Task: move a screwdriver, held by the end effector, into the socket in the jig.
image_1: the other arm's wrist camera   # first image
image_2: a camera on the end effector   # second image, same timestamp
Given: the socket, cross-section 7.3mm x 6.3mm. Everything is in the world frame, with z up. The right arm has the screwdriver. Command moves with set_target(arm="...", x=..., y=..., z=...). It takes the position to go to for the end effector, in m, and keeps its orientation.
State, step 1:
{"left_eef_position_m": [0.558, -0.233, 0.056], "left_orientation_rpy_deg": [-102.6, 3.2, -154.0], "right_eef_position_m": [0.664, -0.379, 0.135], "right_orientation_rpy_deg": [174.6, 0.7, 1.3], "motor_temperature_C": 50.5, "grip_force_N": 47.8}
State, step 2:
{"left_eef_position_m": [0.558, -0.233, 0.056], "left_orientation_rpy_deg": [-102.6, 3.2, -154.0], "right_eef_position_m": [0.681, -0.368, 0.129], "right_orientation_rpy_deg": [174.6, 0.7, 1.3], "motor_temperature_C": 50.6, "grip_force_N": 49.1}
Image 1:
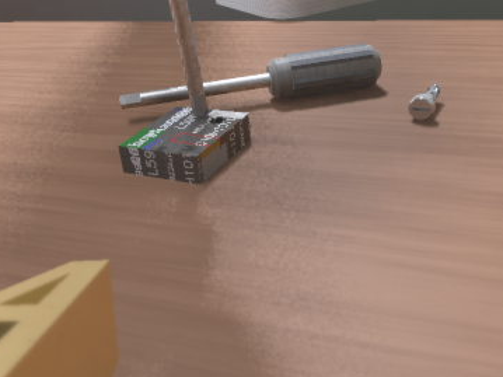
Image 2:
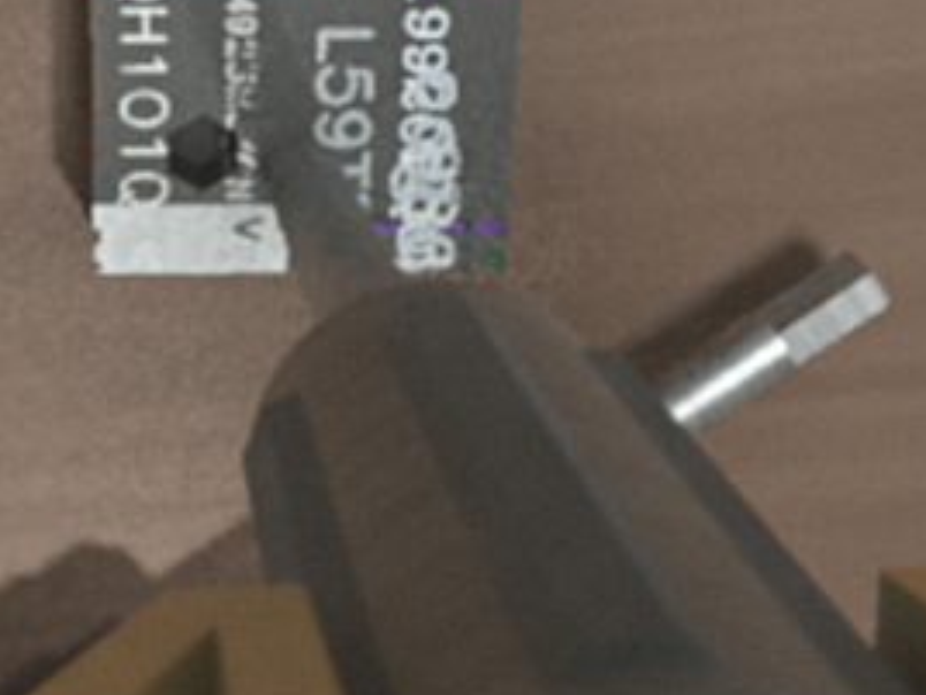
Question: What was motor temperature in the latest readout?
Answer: 50.6 C
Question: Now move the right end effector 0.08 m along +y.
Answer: set_target(arm="right", x=0.681, y=-0.288, z=0.129)
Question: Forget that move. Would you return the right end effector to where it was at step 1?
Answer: set_target(arm="right", x=0.664, y=-0.379, z=0.135)
